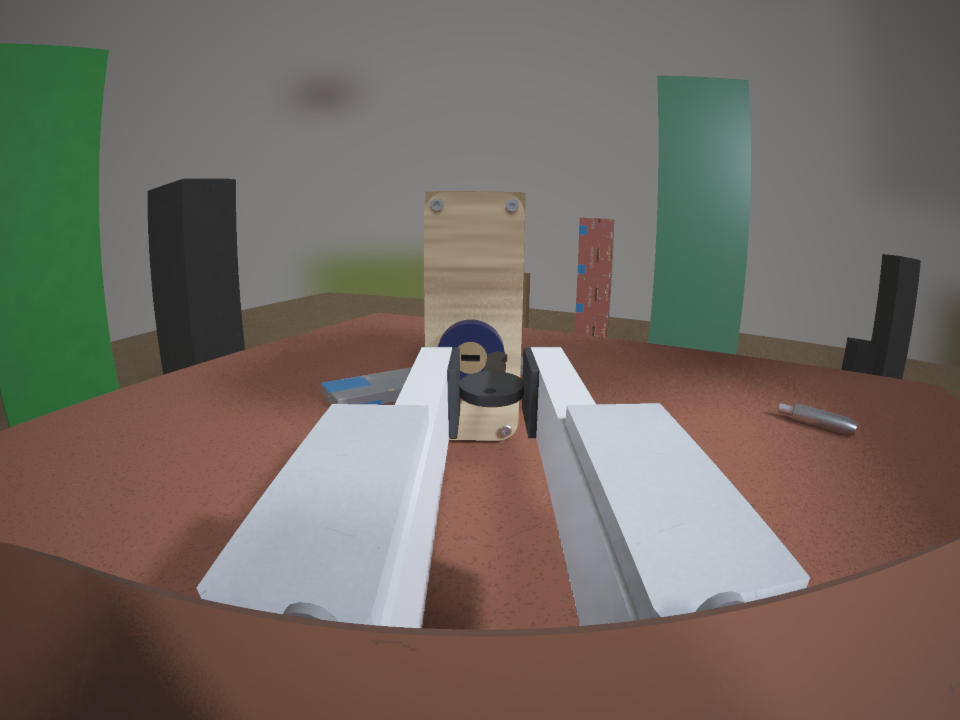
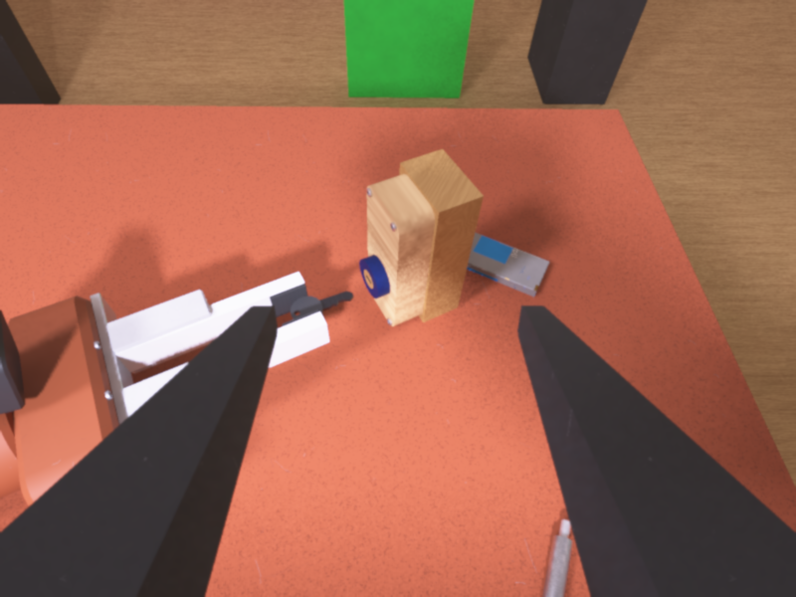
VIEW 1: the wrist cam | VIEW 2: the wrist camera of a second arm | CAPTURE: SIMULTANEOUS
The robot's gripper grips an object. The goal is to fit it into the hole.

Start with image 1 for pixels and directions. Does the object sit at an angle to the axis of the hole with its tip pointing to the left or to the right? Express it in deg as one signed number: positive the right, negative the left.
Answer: 6
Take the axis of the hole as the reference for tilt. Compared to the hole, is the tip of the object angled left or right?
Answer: Right.
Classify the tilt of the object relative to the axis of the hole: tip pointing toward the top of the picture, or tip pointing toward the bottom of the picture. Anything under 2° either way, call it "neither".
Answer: Up
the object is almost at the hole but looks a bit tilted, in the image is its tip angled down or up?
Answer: its tip is angled up.
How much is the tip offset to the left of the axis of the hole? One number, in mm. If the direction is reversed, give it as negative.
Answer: -11.3
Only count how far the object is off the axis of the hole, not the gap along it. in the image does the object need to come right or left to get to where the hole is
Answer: left
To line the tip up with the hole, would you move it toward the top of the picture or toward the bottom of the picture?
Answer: Down
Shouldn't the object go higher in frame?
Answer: No
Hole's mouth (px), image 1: (470,358)
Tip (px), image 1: (499,354)
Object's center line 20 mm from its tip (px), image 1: (494,374)
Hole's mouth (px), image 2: (368,279)
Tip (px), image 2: (353,294)
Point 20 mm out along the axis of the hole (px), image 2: (341,289)
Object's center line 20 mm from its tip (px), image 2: (323,305)
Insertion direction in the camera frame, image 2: [0.88, -0.37, 0.29]
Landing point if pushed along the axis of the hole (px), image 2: (376,285)
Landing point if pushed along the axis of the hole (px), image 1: (497,344)
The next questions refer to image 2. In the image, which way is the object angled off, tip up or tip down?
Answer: Tip down
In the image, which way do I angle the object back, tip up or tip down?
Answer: Tip up
